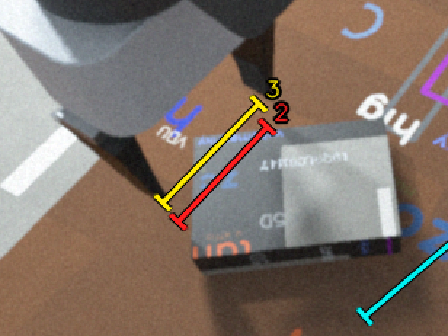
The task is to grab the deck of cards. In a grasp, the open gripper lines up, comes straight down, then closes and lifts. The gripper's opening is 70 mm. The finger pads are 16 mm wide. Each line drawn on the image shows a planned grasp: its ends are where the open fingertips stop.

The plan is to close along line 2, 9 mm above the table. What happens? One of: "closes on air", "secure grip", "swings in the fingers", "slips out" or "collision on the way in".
slips out
